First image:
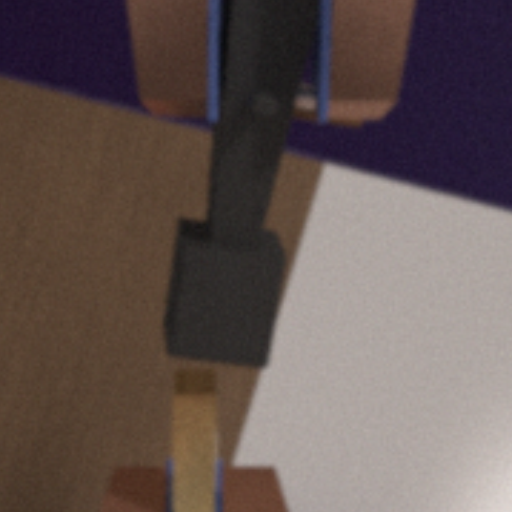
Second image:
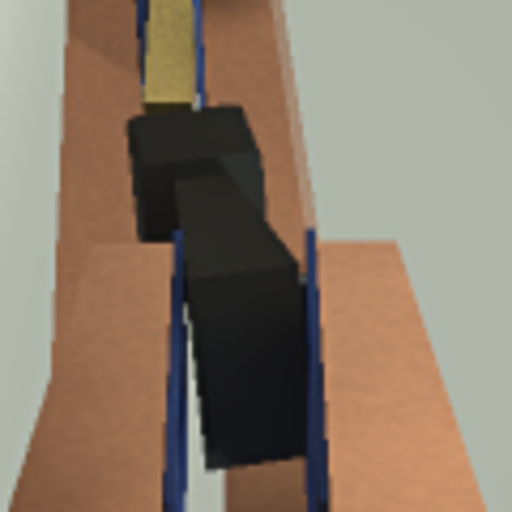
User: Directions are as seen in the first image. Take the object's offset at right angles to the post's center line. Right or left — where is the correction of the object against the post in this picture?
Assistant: Left
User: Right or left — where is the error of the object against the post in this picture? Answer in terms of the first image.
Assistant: Right
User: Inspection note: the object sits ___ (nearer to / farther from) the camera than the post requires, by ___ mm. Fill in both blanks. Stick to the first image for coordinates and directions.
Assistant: Nearer to, 1.2 mm
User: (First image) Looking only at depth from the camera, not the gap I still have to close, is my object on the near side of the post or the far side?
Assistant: It's on the near side.
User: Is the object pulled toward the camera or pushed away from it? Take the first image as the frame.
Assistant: pulled
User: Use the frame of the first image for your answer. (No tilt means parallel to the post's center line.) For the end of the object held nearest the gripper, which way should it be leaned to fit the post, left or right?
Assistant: left
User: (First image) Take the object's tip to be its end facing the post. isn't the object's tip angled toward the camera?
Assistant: yes
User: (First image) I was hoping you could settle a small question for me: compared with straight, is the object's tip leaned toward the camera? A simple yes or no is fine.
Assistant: Yes
